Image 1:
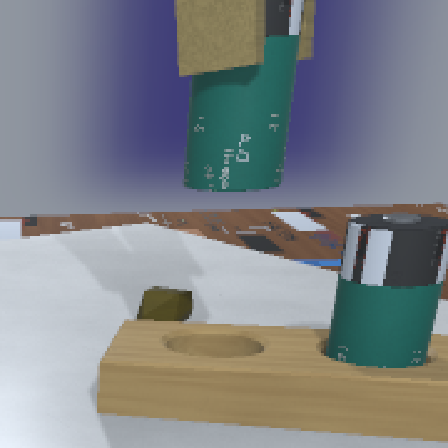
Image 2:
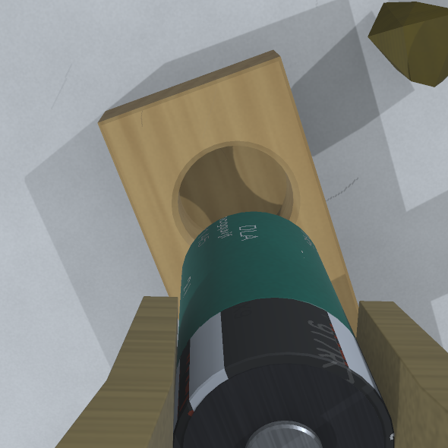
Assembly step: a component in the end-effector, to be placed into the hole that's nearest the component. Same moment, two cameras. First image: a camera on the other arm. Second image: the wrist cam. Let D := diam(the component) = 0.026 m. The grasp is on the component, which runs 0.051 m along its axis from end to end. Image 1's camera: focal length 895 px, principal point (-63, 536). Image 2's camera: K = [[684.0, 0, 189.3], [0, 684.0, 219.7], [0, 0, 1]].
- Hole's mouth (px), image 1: (214, 341)
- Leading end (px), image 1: (231, 185)
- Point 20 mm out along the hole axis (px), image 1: (221, 273)
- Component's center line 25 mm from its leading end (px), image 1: (241, 83)
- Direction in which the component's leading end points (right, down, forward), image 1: [0.05, 0.88, 0.48]
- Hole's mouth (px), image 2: (235, 204)
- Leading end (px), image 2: (251, 277)
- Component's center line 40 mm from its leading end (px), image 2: (274, 402)
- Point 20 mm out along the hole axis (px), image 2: (241, 232)
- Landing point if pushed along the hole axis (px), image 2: (237, 203)
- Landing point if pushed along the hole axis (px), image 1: (214, 341)
